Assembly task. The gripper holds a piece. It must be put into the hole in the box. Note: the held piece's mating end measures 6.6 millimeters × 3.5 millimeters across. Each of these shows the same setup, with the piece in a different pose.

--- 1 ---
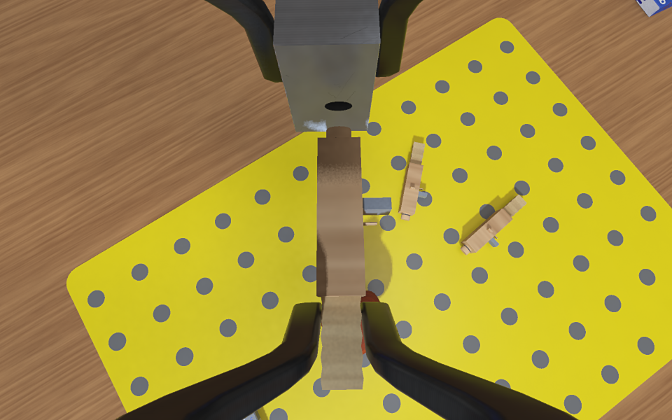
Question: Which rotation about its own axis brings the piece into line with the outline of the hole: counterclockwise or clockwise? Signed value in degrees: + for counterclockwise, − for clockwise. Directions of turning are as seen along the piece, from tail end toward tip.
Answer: 0
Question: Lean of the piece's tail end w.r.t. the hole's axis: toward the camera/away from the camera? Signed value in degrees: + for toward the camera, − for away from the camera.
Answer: 0
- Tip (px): (338, 129)
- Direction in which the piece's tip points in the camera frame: [-0.01, -0.96, 0.29]
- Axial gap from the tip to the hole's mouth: 7 mm

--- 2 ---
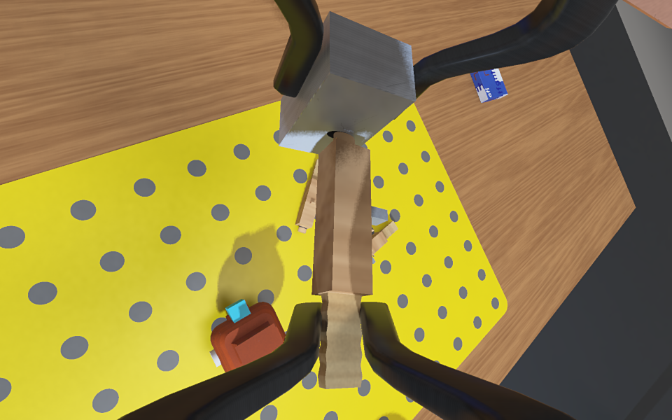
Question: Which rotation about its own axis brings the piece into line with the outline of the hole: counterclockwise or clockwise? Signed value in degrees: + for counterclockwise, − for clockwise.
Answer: 4
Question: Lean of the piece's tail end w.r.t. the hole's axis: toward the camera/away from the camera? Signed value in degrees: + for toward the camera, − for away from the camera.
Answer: 5
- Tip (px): (344, 136)
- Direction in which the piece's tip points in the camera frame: [0.02, -0.93, 0.37]
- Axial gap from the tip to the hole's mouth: 0 mm
